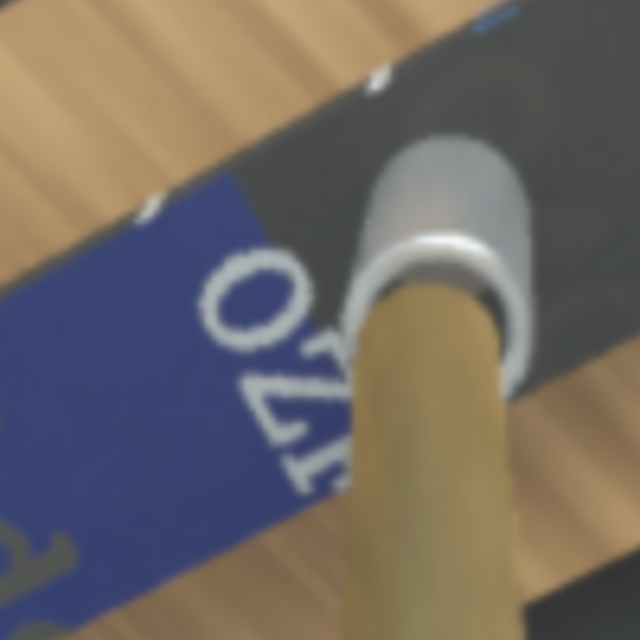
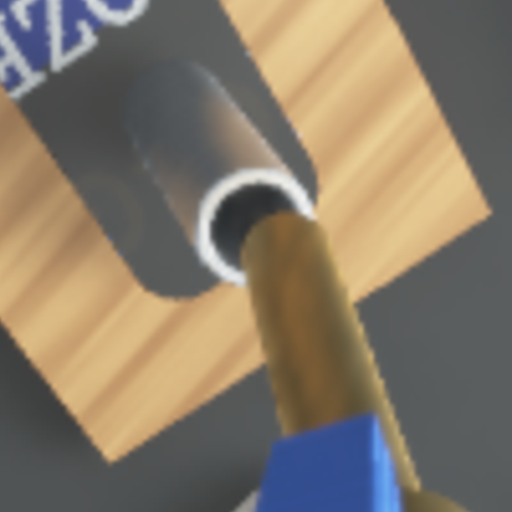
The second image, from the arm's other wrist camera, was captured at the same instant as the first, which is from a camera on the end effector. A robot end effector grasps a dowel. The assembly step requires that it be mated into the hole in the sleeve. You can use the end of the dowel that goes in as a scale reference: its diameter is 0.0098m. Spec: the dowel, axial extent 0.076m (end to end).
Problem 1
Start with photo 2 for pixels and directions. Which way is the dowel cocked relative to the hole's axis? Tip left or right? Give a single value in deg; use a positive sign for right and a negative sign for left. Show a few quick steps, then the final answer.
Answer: Tip at (285, 251)
30 mm back along its center line: (325, 384)
If it were straight, that would be at (368, 369)
The difference has a component of 42.4 px left
At about 10.51 px/mm, that's 42.4 / 10.51 = 4.0 mm
Its tail end leans asin(4.0 / 30) = 8° that way, so its tip points right
Answer: 8
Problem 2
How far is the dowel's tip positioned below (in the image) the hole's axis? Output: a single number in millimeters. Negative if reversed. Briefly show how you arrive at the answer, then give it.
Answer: Tip at (285, 251), hole at (255, 229)
Gap along the axis ≈ 8.6 mm
Pushed straight in, it lands at (265, 223)
Its miss has a component of 5.6 px up in the image
Scale that way ≈ 8.79 px/mm
Offset = 5.6 / 8.79 = 0.6 mm
Answer: -0.6
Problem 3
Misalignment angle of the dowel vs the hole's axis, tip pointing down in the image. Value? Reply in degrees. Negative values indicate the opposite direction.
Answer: -2
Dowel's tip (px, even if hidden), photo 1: (426, 347)
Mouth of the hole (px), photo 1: (438, 335)
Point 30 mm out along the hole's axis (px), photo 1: (428, 447)
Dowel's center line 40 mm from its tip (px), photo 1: (432, 612)
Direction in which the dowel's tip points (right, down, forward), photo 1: [0.02, -0.55, 0.83]
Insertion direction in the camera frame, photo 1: [0.06, -0.43, 0.90]
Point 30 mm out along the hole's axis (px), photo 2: (331, 339)
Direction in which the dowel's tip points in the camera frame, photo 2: [-0.13, -0.60, 0.79]
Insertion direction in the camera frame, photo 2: [-0.27, -0.56, 0.79]
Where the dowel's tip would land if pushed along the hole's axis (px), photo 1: (429, 319)
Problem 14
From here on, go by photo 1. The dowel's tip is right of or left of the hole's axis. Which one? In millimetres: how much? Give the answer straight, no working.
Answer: Left, 0.6 mm
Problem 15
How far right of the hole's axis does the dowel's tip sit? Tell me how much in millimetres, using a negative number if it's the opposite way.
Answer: -0.6
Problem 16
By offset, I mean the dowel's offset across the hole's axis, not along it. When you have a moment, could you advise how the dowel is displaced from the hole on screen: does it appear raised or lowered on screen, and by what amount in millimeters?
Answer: Raised, 1.1 mm
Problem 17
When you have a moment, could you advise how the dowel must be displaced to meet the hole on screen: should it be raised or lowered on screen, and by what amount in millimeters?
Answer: Lowered, 1.1 mm
